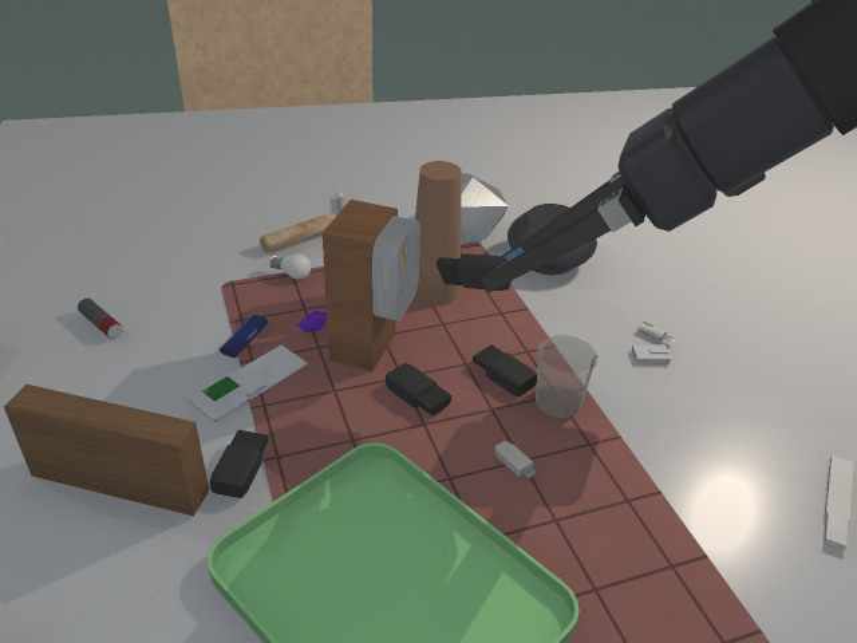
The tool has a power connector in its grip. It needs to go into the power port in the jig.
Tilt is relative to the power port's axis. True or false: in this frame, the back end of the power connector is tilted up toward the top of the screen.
True
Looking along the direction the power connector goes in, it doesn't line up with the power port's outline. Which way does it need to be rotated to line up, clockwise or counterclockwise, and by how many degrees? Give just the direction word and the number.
clockwise 17.2
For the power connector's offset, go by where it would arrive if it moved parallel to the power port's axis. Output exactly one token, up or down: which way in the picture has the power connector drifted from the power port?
down
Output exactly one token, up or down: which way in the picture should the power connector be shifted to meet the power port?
up
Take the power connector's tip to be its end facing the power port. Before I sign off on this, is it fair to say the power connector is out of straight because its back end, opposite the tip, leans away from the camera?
No
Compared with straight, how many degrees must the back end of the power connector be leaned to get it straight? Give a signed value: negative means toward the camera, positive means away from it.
+11.7°
